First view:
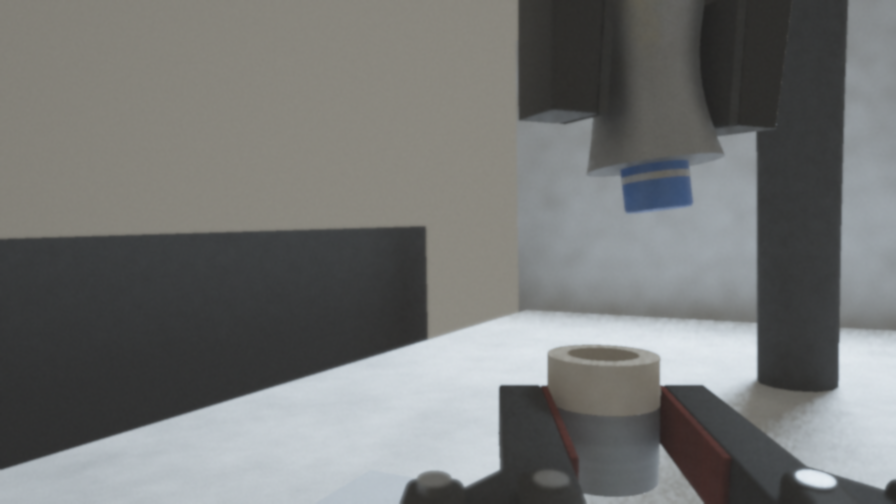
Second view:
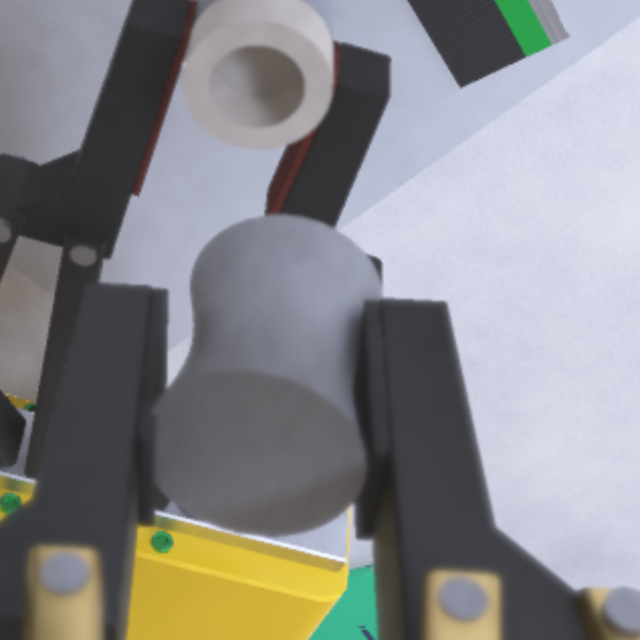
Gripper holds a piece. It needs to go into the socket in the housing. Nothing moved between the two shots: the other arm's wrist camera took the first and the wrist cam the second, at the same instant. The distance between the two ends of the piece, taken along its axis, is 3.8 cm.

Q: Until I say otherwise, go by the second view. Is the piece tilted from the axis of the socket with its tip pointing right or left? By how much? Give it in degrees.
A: Right, 5°
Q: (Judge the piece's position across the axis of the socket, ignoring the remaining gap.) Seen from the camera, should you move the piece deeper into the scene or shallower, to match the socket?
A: Shallower
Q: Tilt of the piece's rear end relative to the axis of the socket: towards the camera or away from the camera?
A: Towards
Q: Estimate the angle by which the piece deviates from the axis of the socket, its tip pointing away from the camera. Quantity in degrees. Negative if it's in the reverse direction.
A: 5
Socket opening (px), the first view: [602, 354]
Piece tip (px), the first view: [658, 209]
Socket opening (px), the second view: [256, 87]
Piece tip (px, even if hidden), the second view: [292, 260]
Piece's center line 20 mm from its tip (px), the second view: [273, 355]
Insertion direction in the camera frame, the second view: [0.11, -0.68, 0.73]
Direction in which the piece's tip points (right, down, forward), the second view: [0.20, -0.60, 0.77]
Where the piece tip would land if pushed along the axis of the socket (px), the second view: [298, 138]
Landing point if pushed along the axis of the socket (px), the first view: [656, 360]
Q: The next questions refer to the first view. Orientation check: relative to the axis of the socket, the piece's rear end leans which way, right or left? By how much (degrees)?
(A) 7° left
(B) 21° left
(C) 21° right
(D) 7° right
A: A
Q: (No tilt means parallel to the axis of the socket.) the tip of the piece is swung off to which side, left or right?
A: right
